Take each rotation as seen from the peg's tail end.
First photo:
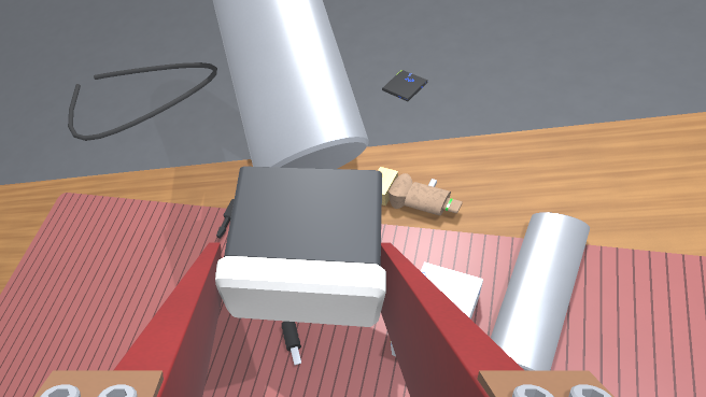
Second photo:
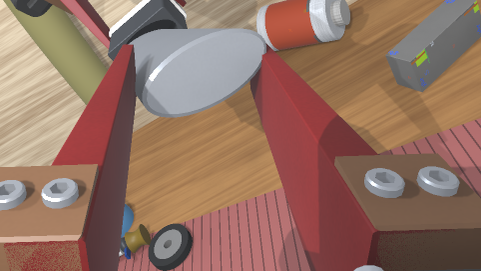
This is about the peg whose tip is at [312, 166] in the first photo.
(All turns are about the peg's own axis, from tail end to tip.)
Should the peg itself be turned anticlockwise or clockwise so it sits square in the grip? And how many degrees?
clockwise, 25°
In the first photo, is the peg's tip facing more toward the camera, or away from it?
toward
